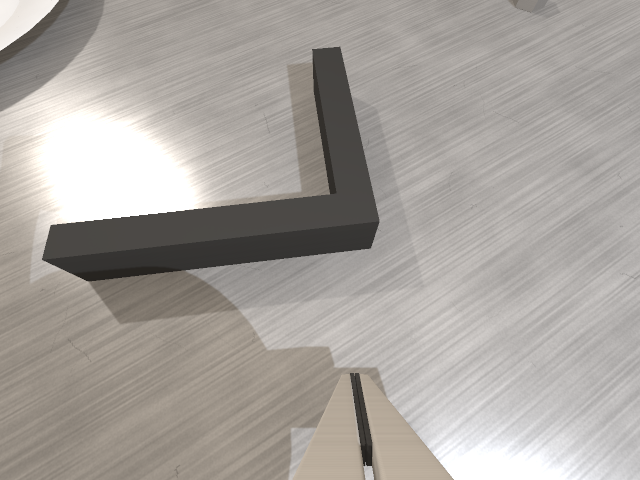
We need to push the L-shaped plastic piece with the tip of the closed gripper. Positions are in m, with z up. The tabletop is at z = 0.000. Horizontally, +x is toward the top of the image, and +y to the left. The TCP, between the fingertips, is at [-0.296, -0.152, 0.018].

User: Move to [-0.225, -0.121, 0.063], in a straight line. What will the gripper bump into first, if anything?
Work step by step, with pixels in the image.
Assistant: Path of the gripper's tip: [354, 381] to [253, 121]
Height above the table: 0.018 m to 0.063 m
Nothing is in the way.
Answer: Nothing

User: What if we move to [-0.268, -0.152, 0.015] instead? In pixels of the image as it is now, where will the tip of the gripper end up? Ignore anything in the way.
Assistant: [350, 299]

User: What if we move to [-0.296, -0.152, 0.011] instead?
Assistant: [352, 381]

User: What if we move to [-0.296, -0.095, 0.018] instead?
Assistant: [182, 381]
